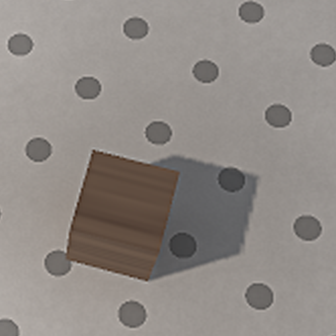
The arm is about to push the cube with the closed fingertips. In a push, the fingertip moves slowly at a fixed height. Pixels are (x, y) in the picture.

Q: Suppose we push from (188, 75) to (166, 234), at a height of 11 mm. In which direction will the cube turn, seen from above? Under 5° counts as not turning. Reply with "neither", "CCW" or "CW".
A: CW
